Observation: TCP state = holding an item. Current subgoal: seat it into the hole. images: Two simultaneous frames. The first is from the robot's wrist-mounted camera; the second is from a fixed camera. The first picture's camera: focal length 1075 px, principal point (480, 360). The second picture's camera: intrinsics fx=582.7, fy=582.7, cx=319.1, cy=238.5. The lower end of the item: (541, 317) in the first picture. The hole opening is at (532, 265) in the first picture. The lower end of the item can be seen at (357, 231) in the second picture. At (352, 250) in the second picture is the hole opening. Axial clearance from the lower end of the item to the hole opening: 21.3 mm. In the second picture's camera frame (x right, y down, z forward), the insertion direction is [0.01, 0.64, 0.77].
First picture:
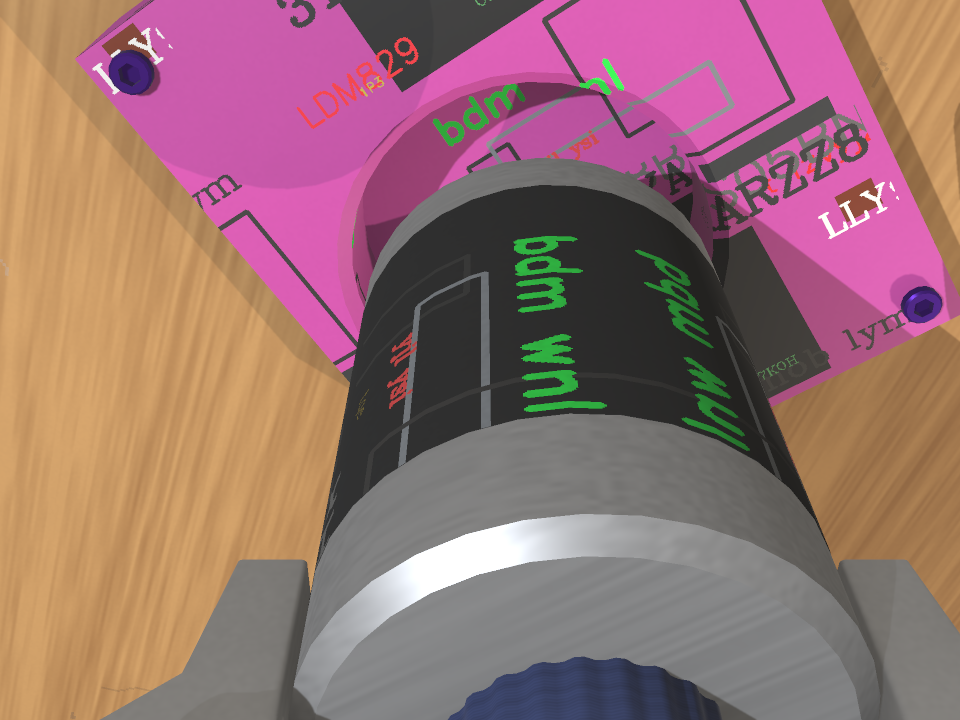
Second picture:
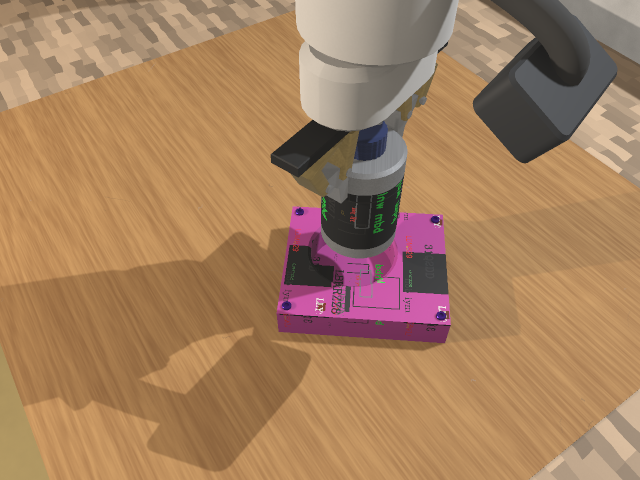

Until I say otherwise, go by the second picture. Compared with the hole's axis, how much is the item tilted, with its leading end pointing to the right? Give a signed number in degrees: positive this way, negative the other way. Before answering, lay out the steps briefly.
Leading end at (357, 231)
50 mm back along its center line: (362, 172)
If it were straight, that would be at (361, 172)
The difference has a component of 0.3 px to the right
At about 1.8 px/mm, that's 0.3 / 1.8 = 0.2 mm
Its tail end leans asin(0.2 / 50) = 0° that way
Final answer: 0

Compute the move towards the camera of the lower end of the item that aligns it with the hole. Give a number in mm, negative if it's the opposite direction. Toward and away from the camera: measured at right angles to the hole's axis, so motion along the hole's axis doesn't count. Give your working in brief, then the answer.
The second picture: leading end at (357, 231), hole at (352, 250)
The first picture: leading end at (541, 317), hole at (532, 265)
Let g be the gap along the axis, d the offset away from the second picture's camera, and s the offset to the right in the second picture
s ≈ 2.6 mm
In the second picture it looks 12.0 mm out along the axis: 0.63 g + 0.78 d = 12.0
In the first picture it looks 0.4 mm across the axis (right is positive): -0.9 d - 0.44 s = 0.4
Solving: g = 21.2 mm, d = -1.7 mm
Final answer: -1.7

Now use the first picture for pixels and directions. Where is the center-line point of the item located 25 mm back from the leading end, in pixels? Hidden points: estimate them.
(551, 427)

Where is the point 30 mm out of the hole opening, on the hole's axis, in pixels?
(543, 372)

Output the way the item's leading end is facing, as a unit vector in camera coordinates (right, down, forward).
[0.00, -0.53, 0.85]

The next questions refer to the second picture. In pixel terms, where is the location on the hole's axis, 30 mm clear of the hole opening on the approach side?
(354, 219)

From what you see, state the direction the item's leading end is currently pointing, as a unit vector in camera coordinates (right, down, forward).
[0.00, 0.64, 0.77]

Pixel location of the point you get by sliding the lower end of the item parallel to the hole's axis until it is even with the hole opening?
(356, 252)

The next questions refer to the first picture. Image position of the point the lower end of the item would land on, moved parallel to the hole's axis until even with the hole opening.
(533, 246)

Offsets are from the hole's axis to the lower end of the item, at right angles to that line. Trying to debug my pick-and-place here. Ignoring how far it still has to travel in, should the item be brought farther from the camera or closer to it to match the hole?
Farther
